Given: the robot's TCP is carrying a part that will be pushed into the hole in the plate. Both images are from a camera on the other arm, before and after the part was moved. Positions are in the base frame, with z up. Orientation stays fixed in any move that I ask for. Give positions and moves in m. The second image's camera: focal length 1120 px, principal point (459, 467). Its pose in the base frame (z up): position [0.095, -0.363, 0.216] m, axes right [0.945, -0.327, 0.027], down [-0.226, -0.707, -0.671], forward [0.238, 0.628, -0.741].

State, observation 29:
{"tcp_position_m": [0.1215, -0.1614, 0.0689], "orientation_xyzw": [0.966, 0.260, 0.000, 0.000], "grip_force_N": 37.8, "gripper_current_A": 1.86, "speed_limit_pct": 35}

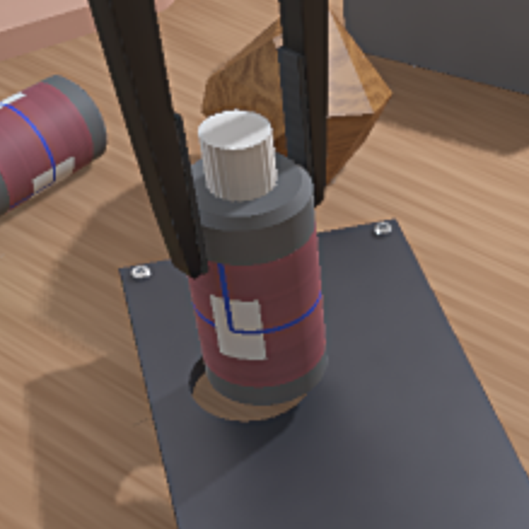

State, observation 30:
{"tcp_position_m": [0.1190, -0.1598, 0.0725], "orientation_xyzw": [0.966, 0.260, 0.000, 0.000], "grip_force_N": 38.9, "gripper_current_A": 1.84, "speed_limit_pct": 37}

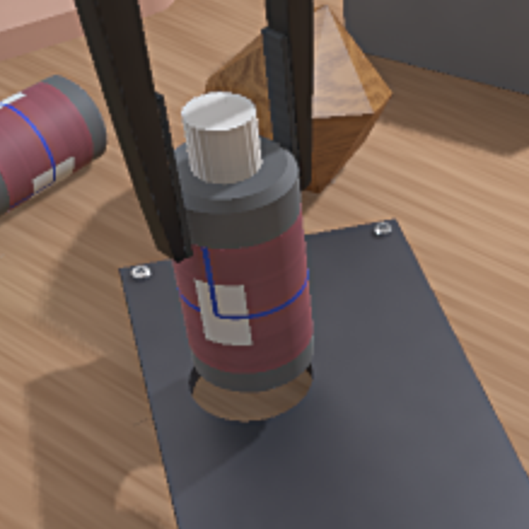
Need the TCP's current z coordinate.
0.0725 m
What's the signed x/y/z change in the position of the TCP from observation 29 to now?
[-0.0025, 0.0016, 0.0036]
